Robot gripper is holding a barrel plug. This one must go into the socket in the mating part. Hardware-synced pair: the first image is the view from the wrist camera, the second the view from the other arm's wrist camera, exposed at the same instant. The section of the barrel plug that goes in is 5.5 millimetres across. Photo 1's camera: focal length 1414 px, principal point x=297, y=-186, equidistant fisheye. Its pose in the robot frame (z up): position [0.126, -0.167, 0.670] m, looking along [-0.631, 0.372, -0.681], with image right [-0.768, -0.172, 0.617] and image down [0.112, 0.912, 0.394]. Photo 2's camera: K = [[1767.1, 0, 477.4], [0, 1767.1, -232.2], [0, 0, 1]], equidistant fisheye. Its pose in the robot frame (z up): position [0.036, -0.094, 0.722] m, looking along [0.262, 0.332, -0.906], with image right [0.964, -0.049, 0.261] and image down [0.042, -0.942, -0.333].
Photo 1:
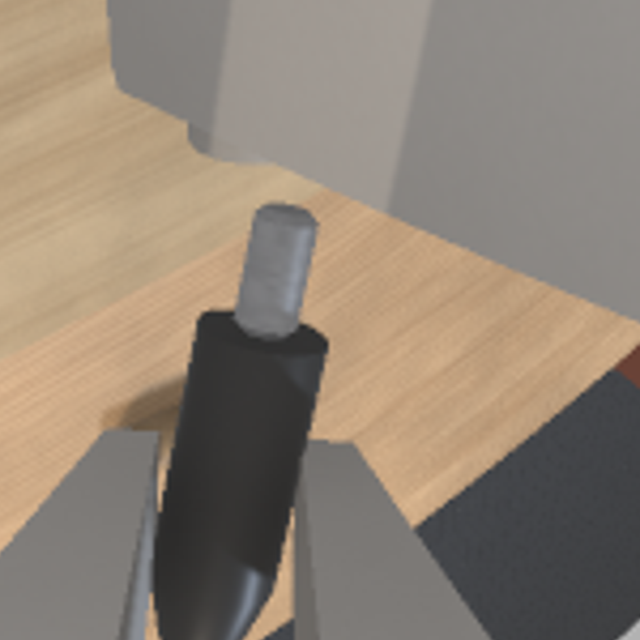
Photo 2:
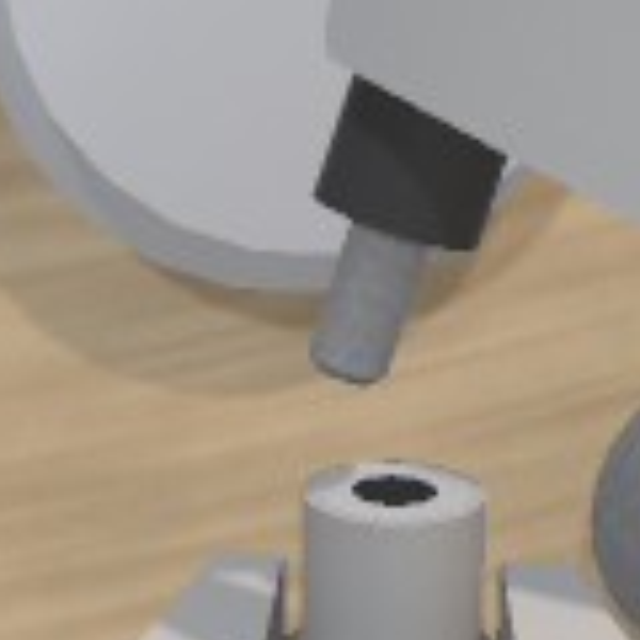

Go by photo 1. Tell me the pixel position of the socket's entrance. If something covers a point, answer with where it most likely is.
x=266, y=135

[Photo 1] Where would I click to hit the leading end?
x=288, y=209

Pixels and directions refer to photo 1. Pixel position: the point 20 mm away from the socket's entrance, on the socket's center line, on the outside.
x=274, y=353

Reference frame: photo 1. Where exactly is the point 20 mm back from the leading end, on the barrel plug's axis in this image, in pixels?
x=243, y=426

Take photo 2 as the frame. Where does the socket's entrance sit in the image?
x=394, y=490

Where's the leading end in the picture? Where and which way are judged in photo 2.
x=343, y=374

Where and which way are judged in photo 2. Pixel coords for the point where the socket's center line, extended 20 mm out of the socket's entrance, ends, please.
x=401, y=204

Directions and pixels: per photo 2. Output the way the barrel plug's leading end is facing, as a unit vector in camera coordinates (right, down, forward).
[-0.31, 0.94, -0.10]

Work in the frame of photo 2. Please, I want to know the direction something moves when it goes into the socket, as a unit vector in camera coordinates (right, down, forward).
[-0.03, 1.00, -0.04]

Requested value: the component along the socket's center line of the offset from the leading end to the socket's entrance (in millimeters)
8.0

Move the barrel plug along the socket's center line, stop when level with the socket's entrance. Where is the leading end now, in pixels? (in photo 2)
x=341, y=485

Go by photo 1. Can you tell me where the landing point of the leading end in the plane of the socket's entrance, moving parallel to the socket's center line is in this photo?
x=285, y=120

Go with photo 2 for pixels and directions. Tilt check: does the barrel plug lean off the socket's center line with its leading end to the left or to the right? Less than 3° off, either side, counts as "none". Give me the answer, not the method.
Left

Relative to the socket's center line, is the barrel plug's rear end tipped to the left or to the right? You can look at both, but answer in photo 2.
Right

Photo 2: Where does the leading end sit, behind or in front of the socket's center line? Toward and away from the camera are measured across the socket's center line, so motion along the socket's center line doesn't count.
Behind

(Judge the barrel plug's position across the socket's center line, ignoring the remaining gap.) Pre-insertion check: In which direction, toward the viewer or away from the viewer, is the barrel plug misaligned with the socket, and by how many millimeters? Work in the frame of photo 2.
Away from the viewer, 0.8 mm

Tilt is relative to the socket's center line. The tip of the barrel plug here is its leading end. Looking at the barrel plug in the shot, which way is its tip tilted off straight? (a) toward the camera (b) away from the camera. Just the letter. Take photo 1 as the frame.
b

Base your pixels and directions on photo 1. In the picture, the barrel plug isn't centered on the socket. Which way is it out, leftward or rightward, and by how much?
Rightward, 1.6 mm
